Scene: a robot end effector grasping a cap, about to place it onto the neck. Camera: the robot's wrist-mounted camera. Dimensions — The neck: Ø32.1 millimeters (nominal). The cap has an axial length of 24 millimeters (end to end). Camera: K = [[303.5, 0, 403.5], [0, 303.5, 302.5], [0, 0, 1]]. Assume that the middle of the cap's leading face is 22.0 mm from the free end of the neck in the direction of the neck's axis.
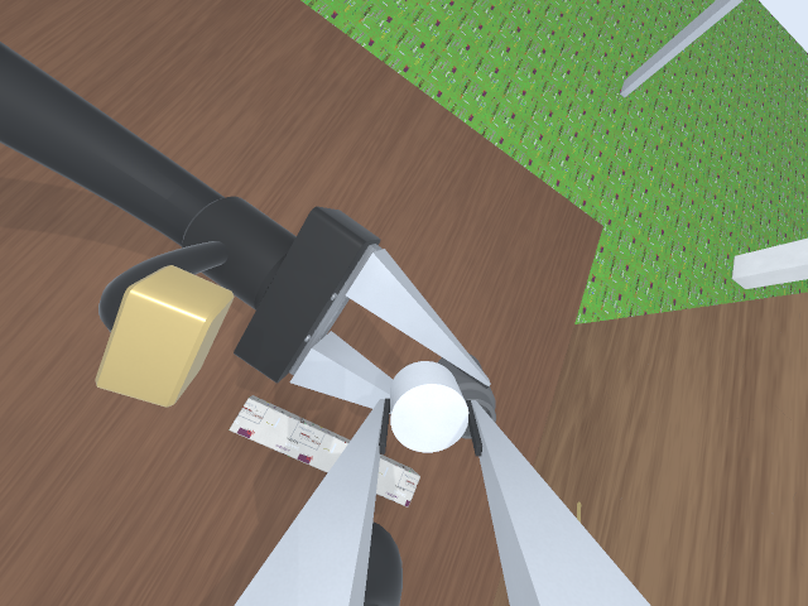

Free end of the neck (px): (471, 420)
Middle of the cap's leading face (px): (423, 392)
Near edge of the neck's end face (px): (468, 400)
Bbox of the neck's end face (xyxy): [448, 400, 495, 438]
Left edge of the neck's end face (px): (448, 424)
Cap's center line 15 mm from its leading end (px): (427, 408)
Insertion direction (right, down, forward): [0.01, -0.33, 0.95]
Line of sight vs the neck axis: 41.3 deg
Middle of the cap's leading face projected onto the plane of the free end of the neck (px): (421, 370)
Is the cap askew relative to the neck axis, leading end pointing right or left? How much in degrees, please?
5.0 deg left
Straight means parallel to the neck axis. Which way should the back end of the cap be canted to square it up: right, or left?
It should be canted left.
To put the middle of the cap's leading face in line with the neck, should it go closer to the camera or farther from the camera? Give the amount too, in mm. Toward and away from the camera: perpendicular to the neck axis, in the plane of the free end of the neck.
43.0 mm farther
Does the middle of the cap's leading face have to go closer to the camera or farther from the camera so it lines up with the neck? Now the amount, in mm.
43.0 mm farther
